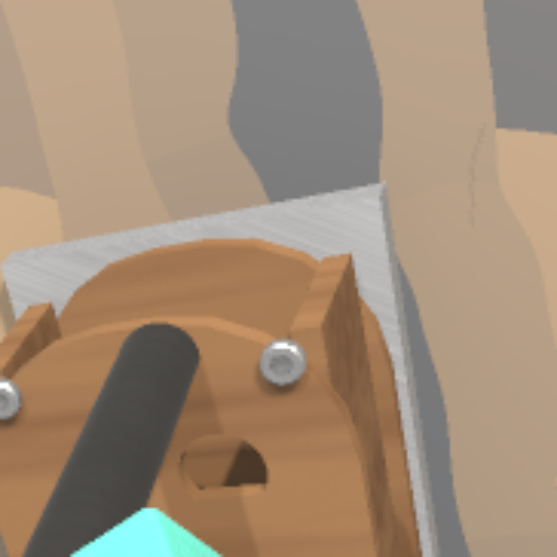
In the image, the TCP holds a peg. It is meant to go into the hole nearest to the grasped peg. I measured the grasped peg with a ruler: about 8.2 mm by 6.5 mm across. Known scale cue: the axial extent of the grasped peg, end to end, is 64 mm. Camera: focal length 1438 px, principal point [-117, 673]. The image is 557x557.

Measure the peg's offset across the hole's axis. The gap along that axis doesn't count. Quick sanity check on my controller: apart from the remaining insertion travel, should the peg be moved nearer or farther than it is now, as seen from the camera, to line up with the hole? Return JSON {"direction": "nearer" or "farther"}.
{"direction": "farther"}
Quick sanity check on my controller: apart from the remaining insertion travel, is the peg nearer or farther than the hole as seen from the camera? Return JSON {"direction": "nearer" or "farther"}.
{"direction": "nearer"}
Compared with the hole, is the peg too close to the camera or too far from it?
Too close
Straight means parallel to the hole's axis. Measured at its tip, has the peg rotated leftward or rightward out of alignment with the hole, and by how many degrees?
Leftward, 4°
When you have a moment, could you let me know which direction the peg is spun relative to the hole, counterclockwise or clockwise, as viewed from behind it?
Counterclockwise
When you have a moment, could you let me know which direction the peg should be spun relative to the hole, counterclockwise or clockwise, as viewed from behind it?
Clockwise
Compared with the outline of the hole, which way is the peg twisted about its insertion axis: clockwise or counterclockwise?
It's twisted counterclockwise.
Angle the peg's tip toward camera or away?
toward
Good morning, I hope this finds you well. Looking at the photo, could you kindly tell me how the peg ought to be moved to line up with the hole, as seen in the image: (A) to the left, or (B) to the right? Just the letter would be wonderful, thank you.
B
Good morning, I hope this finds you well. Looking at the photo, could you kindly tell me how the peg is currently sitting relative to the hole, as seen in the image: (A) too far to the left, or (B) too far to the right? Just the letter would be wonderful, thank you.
A
